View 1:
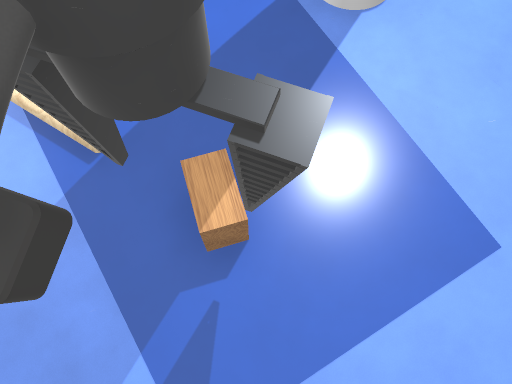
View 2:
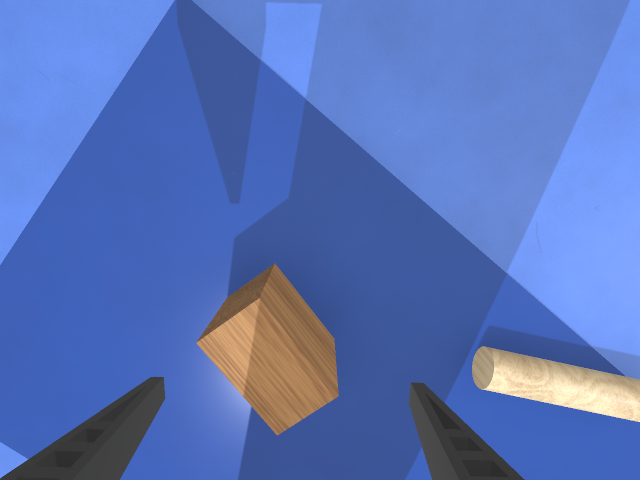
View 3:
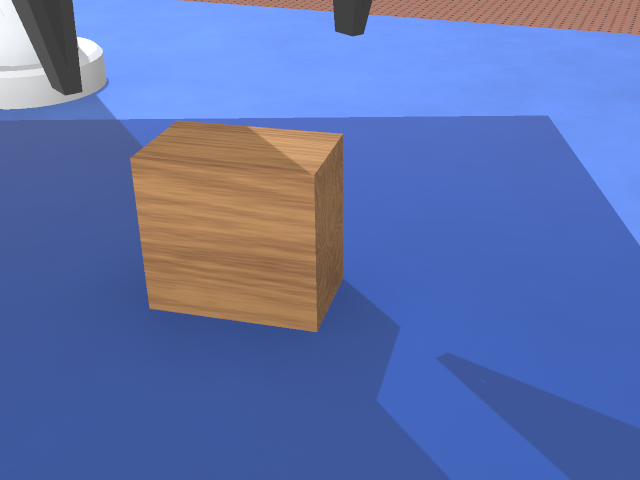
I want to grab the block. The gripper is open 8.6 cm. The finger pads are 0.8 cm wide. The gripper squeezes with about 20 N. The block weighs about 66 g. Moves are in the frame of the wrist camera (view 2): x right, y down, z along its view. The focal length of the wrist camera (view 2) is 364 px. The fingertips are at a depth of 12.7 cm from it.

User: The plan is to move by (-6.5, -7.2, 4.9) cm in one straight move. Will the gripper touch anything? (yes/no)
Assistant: no

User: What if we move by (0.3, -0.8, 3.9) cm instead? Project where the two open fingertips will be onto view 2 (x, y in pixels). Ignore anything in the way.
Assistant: (207, 334) and (395, 339)

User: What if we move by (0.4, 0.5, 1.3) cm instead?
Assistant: (189, 386) and (413, 391)

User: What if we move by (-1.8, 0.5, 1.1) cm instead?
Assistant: (130, 389) and (355, 394)

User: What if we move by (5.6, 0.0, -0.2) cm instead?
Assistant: (324, 389) and (572, 395)
